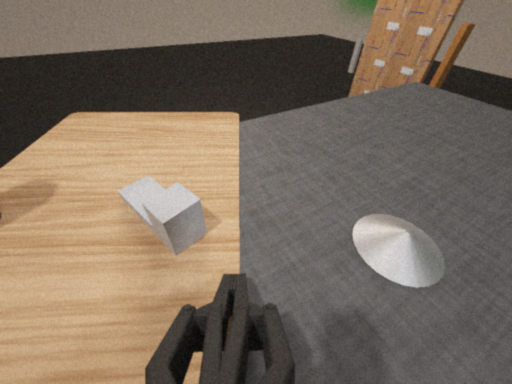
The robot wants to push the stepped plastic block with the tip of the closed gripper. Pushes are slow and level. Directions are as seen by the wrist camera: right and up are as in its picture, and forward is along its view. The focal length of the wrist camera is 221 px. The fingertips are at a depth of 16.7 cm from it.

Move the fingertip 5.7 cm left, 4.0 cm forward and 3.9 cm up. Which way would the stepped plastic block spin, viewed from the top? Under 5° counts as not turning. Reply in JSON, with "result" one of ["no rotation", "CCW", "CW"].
{"result": "no rotation"}
